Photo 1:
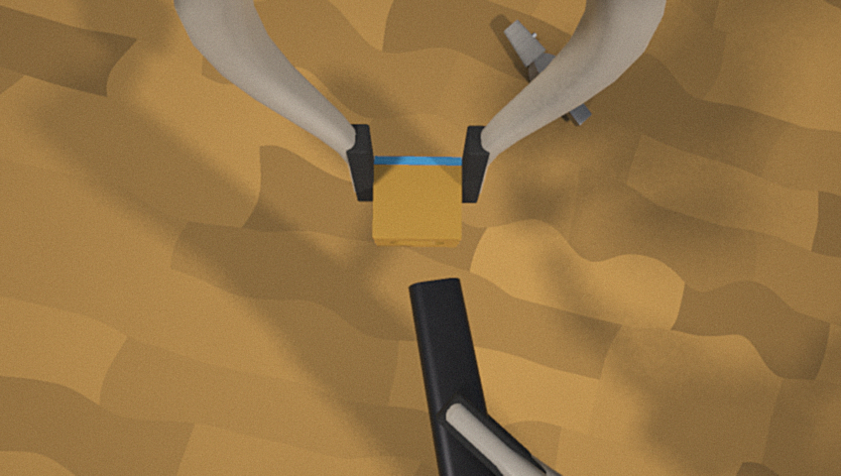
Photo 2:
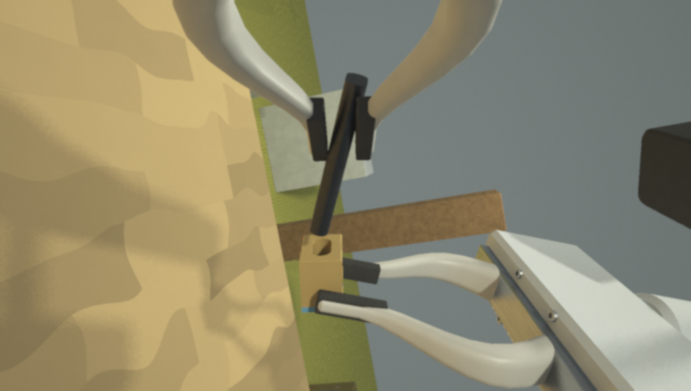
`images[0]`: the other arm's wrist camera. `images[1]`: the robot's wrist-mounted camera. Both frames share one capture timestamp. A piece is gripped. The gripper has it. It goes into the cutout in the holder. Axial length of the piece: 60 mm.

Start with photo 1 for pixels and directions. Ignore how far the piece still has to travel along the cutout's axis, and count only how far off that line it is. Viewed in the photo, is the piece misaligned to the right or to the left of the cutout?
Right

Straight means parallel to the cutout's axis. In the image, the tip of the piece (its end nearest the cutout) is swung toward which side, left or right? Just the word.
left

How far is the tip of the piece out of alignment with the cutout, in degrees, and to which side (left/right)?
10 degrees, left

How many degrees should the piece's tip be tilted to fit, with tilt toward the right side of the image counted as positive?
10°

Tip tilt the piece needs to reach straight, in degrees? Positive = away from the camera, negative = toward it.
-15°

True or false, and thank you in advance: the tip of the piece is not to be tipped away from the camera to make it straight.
True
